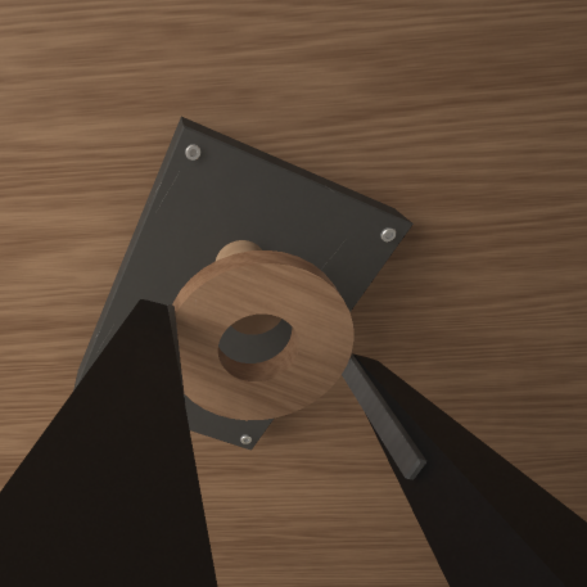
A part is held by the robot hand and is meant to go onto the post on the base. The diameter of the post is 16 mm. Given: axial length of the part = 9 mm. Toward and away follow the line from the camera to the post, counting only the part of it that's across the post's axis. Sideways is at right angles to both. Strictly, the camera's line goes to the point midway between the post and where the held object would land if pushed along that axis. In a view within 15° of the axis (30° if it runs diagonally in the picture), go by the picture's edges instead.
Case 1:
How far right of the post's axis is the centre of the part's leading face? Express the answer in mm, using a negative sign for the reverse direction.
-2.2
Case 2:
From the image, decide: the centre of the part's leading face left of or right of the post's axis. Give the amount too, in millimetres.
2.2 mm left
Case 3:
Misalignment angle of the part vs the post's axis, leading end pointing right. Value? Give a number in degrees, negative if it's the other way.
1
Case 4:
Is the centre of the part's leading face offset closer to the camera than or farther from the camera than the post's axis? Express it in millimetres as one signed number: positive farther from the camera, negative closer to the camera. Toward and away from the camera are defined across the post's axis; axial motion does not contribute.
2.9
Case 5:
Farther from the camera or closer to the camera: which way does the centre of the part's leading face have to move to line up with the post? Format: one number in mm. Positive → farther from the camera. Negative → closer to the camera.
-2.9
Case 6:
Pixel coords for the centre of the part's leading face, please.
[253, 332]
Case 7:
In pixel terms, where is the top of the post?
[255, 309]
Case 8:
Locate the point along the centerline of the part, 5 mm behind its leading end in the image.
[256, 341]
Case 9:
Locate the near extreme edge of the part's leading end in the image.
[228, 255]
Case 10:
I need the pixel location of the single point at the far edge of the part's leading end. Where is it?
[274, 397]
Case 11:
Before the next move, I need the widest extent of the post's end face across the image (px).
61
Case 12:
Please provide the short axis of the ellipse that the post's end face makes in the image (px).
50
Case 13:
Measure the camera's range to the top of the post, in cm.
14.3 cm
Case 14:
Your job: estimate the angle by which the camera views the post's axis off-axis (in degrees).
31
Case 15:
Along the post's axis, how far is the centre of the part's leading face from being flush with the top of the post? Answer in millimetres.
6.0 mm
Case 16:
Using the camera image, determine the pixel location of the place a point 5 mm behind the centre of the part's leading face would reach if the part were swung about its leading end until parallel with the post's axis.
[256, 342]
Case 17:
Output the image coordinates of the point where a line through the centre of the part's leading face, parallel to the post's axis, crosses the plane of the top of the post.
[249, 320]
